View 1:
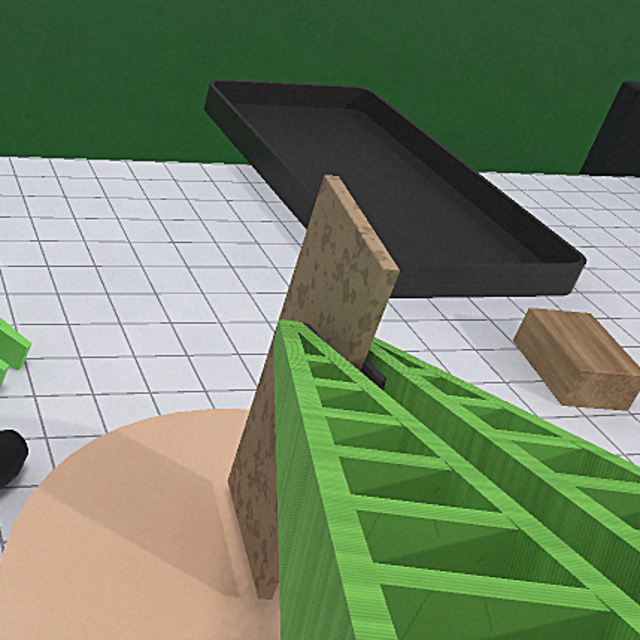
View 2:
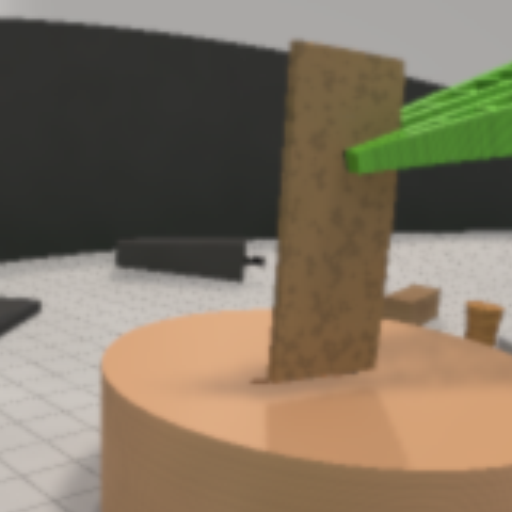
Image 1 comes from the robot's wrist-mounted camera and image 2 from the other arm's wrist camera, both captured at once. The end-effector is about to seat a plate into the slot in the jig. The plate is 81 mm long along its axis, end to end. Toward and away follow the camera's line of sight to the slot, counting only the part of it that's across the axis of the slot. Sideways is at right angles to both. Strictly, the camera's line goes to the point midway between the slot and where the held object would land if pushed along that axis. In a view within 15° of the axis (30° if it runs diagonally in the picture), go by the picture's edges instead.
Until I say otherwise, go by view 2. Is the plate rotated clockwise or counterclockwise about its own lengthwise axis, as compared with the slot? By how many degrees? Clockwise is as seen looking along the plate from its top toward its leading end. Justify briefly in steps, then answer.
Across its leading end, its midline runs from (270, 382) to (371, 368)
Matched to the slot, that would run from (267, 381) to (374, 369)
So it's rolled about 4° counterclockwise
So: counterclockwise, 4°

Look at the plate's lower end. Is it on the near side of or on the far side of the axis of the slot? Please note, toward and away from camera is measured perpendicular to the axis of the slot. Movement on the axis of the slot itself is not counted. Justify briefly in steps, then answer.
View 2: leading end at (323, 375), slot at (305, 376)
View 1: leading end at (248, 536), slot at (289, 560)
Let g be the gap along the axis, d the offset away from view 2's camera, and s the offset to the right in view 2
s ≈ 4.6 mm
In view 2 it looks 0.9 mm out along the axis: 0.95 g + 0.3 d = 0.9
In view 1 it looks -10.0 mm across the axis (right is positive): 0.98 d - 0.2 s = -10.0
Solving: g = 3.9 mm, d = -9.3 mm
So: near side

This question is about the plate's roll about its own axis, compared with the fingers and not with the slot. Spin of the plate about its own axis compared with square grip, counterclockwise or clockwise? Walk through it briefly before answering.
Across its leading end, its midline runs from (270, 382) to (371, 368)
Square in the fingers, that would run from (267, 381) to (374, 369)
So it's rolled about 4° counterclockwise
So: counterclockwise
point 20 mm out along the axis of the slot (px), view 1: (314, 496)
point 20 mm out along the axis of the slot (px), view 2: (313, 303)
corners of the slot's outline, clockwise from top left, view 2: (247, 380), (352, 369), (360, 373), (254, 384)
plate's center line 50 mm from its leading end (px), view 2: (342, 176)
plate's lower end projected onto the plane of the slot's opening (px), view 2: (322, 389)
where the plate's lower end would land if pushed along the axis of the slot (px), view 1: (243, 548)

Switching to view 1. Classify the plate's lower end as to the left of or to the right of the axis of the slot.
left

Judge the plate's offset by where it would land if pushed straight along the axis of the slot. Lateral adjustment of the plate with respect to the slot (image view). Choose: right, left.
Right
